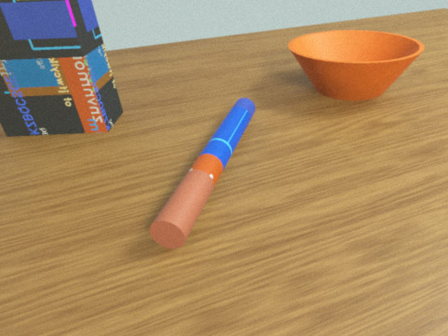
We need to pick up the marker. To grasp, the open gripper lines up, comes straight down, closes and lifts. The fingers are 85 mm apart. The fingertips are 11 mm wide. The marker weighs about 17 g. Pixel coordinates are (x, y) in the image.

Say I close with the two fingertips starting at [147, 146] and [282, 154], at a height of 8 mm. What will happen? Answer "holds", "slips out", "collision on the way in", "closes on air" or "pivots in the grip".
holds
